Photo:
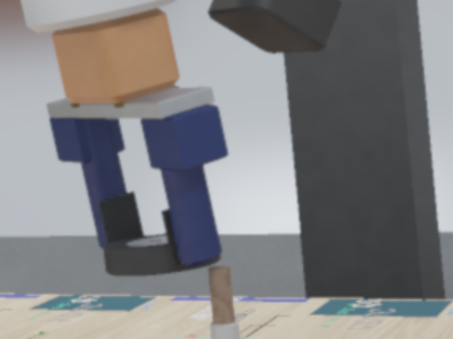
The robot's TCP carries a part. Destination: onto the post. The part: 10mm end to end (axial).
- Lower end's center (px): (163, 266)
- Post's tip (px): (219, 267)
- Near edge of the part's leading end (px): (162, 274)
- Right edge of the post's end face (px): (230, 266)
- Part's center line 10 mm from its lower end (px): (160, 240)
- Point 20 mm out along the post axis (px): (214, 216)
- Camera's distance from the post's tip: 50.4 cm
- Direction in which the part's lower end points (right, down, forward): [0.12, 0.99, -0.05]
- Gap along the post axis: 3 mm
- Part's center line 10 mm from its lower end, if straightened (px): (161, 240)
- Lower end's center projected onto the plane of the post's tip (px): (164, 273)
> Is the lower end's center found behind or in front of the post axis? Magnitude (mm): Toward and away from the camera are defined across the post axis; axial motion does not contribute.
Hard to tell from this view: somewhere between 6 mm in front and 8 mm behind. I'd look again from closer, or from another side.
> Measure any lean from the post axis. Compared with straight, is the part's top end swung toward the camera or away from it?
The top end is swung away from the camera.
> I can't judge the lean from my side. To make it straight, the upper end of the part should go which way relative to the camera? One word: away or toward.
toward
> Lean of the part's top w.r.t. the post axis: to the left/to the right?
Left
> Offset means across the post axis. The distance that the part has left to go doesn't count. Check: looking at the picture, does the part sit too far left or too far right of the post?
Too far left
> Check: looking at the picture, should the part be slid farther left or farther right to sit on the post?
Farther right
